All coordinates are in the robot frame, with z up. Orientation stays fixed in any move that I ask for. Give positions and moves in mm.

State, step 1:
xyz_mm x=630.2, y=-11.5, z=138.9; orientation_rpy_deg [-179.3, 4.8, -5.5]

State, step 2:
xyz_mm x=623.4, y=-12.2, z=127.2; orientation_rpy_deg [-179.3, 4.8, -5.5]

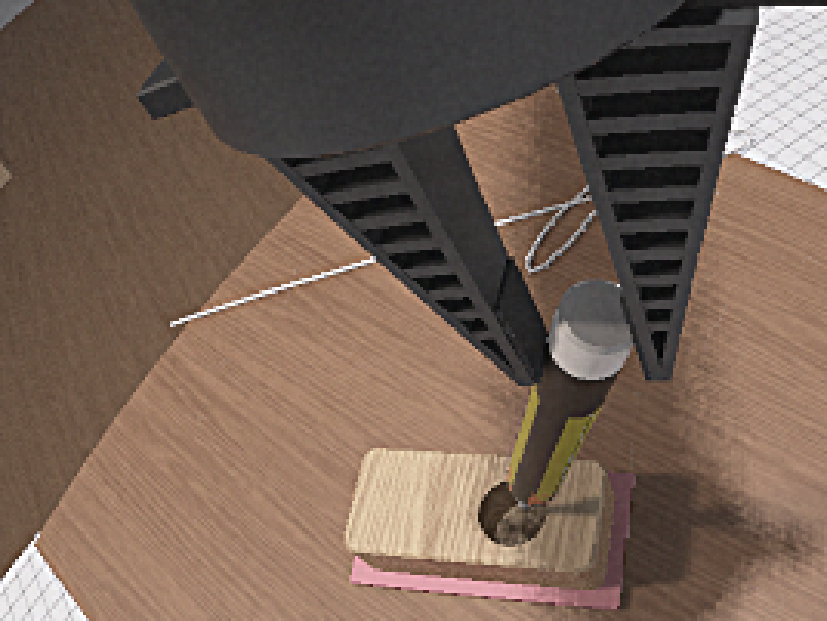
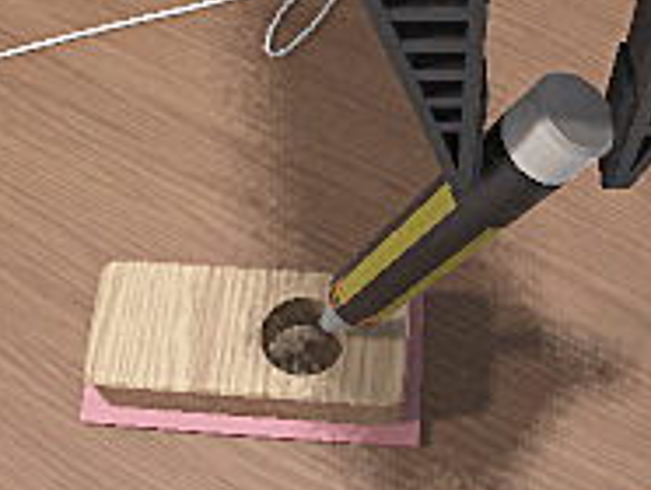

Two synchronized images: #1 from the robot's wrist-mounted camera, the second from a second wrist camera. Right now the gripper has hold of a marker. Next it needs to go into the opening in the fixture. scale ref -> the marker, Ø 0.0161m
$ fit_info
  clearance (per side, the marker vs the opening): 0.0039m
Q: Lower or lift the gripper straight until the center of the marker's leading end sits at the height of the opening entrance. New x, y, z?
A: x=623.4, y=-12.2, z=122.6
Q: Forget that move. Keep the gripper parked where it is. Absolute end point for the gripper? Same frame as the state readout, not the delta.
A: x=623.4, y=-12.2, z=127.2
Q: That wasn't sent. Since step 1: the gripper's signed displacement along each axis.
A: x=-6.8, y=-0.7, z=-11.7
